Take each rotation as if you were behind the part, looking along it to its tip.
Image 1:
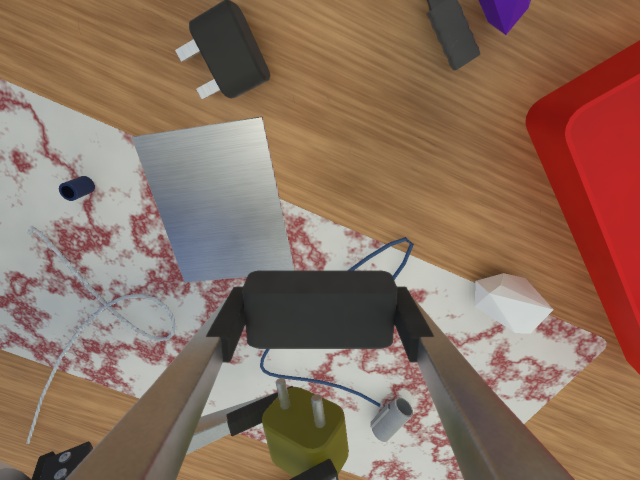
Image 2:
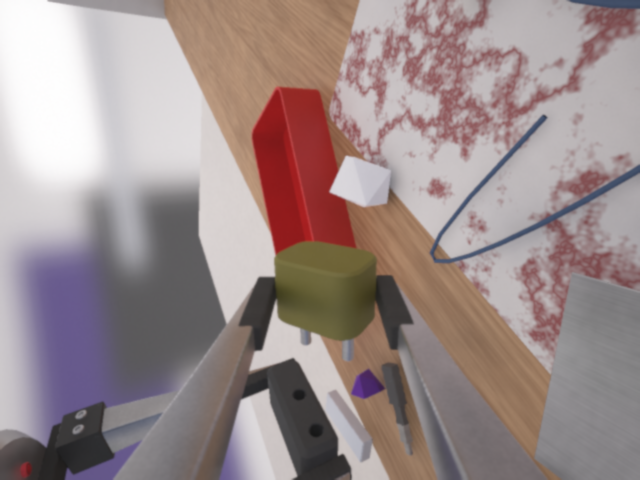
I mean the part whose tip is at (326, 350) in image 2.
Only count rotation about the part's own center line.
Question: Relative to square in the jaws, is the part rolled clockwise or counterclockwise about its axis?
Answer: Clockwise
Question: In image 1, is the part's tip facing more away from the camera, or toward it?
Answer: Toward
